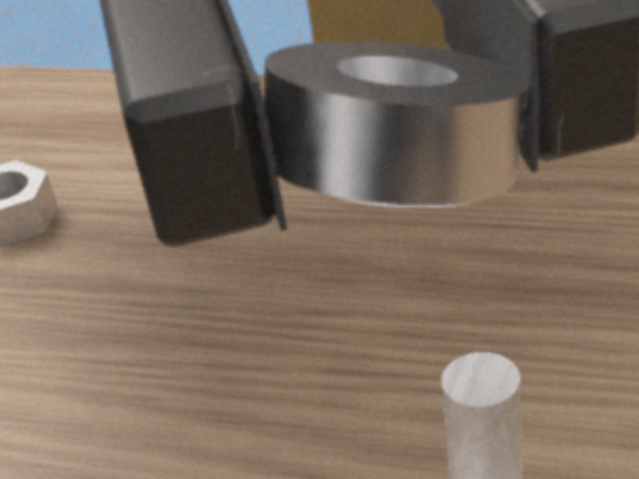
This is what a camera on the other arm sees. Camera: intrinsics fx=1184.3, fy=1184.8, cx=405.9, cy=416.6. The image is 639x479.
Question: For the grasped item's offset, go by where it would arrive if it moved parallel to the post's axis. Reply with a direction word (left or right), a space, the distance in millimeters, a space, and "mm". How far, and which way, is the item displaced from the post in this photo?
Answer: left 8.3 mm

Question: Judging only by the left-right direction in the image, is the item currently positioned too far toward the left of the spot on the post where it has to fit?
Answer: Yes

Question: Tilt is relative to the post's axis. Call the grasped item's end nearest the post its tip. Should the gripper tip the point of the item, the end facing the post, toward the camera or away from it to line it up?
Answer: Away from it

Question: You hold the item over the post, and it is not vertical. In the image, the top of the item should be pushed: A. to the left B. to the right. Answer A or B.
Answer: A

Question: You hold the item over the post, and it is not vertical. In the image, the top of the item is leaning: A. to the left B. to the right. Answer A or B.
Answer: B

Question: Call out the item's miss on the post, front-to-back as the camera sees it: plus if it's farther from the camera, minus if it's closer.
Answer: +2.7 mm

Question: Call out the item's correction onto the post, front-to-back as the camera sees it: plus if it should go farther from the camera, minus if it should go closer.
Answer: -2.7 mm

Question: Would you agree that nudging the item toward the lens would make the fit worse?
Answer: No
